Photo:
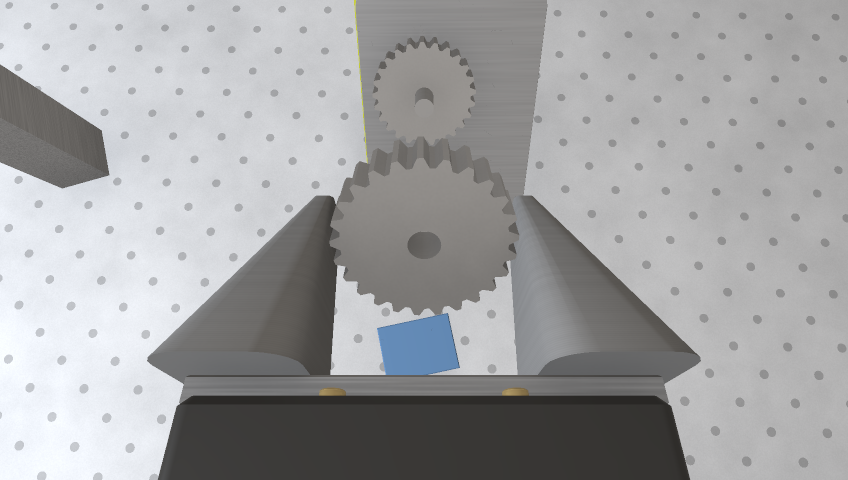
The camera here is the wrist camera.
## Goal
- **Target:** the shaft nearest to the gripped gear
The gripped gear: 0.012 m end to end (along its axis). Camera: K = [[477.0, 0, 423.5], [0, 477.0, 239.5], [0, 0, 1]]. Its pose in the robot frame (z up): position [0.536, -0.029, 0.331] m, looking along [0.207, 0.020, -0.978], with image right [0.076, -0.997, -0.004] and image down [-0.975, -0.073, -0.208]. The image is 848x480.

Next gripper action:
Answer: It's lined up and straight, so guide it straight on.
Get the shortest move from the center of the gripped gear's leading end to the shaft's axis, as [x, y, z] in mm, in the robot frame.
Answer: [0.1, -0.1, 0.1]
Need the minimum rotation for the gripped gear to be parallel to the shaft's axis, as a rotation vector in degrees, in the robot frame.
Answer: [0, 0, 0]
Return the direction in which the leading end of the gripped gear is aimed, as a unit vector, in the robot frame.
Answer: [0.72, 0.06, -0.69]
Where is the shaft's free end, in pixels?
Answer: [424, 108]
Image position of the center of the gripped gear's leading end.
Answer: [424, 219]
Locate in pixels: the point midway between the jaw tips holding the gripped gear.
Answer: [424, 209]
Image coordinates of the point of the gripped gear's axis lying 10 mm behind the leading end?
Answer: [424, 240]
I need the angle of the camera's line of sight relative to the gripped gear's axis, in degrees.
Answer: 31°
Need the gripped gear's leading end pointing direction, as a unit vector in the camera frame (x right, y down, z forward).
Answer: [0.00, -0.56, 0.83]
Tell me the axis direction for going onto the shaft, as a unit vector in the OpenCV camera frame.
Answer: [0.00, -0.56, 0.83]
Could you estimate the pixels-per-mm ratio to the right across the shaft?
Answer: 2.4
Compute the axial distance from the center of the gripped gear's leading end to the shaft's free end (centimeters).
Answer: 8.83 cm
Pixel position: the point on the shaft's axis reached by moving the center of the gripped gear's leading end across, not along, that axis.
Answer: [424, 218]
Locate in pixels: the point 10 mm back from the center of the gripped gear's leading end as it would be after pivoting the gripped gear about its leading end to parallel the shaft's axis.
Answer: [424, 240]
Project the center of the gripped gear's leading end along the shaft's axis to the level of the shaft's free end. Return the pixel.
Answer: [424, 108]
